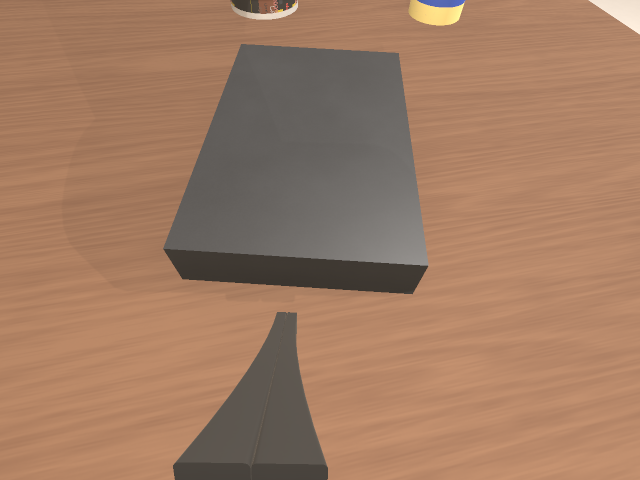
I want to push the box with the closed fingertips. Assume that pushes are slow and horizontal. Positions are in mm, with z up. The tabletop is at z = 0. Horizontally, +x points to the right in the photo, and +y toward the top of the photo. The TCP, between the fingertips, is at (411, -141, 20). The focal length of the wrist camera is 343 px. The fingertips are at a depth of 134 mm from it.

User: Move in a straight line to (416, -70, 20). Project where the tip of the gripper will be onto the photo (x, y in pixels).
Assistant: (302, 187)

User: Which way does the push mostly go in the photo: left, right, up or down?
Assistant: up

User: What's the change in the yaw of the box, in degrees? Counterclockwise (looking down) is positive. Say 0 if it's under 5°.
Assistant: 0
